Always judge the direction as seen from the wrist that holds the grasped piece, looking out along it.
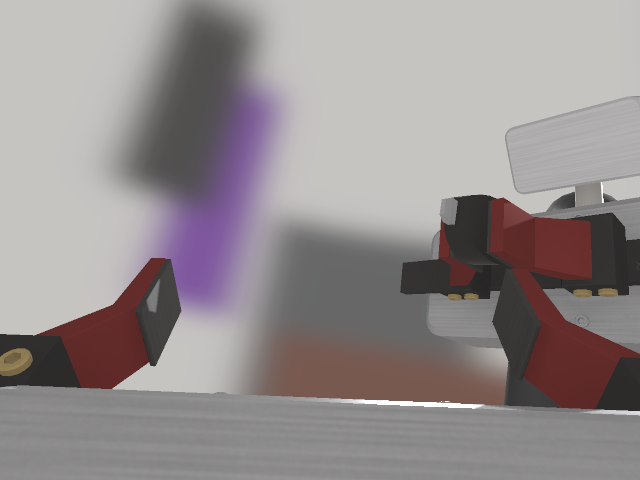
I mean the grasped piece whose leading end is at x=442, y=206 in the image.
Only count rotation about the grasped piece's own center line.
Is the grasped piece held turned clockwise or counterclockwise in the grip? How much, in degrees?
Counterclockwise, 5 degrees
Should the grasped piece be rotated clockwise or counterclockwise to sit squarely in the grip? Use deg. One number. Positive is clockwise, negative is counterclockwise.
5
